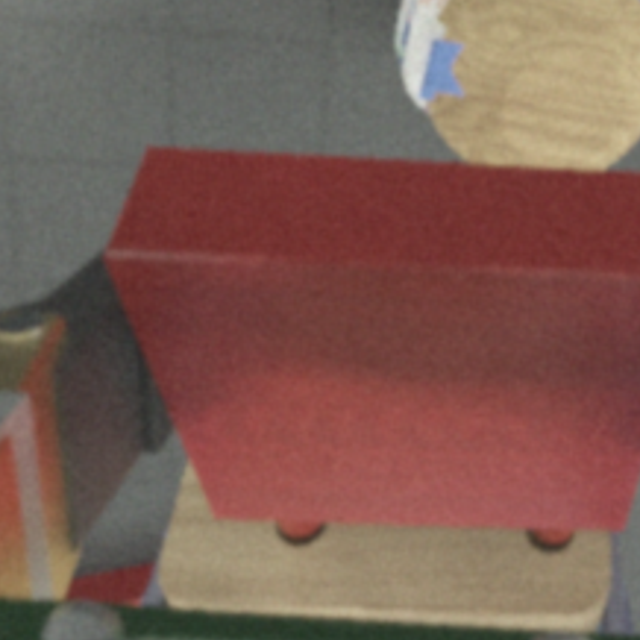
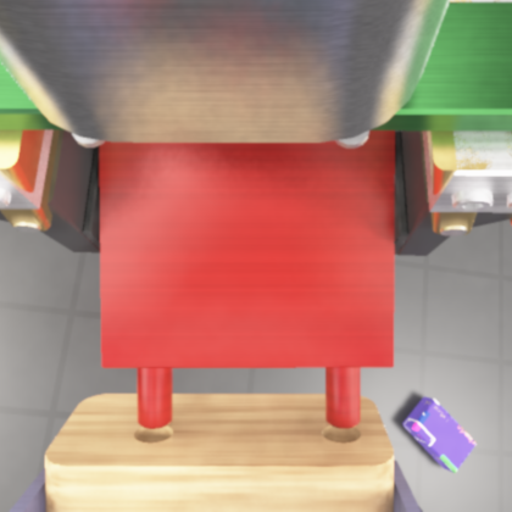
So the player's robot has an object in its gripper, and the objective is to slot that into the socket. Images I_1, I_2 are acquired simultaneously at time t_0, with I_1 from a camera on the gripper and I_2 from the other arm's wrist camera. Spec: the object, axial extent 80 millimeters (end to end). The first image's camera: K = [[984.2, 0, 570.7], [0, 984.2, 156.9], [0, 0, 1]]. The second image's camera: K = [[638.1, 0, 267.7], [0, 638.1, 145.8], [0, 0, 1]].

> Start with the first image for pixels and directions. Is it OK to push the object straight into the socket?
Yes. It's lined up and straight, so guide it straight in.

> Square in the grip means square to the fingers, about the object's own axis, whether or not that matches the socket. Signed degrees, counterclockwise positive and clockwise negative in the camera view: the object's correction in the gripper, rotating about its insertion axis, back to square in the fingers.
-2°

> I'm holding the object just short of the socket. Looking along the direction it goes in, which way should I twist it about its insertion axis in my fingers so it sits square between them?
Clockwise
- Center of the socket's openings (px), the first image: (427, 525)
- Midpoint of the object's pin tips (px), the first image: (428, 518)
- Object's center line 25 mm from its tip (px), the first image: (425, 447)
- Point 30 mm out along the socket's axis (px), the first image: (423, 437)
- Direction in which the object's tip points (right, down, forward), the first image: [-0.08, 0.69, 0.72]
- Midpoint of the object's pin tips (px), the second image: (249, 421)
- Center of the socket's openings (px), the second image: (247, 433)
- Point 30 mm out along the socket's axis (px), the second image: (247, 299)
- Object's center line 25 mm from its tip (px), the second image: (248, 310)
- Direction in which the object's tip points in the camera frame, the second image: [0.00, 1.00, 0.04]
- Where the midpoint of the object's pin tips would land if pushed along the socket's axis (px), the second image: (249, 433)
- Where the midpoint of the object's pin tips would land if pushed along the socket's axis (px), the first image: (429, 524)

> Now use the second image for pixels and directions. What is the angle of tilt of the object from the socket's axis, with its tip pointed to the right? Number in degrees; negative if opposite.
0
